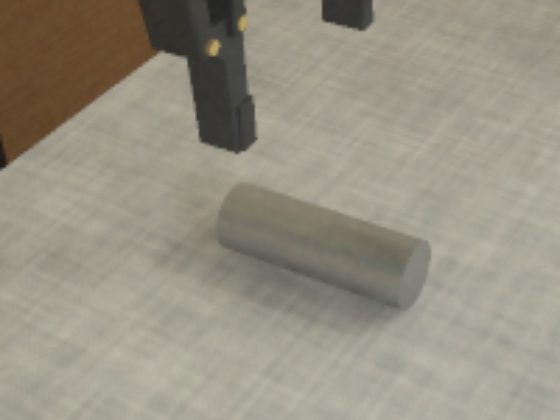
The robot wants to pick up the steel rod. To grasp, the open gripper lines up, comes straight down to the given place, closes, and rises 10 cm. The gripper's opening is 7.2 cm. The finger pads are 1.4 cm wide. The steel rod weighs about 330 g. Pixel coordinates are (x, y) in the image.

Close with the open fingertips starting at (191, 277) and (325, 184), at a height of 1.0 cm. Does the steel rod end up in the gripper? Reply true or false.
true
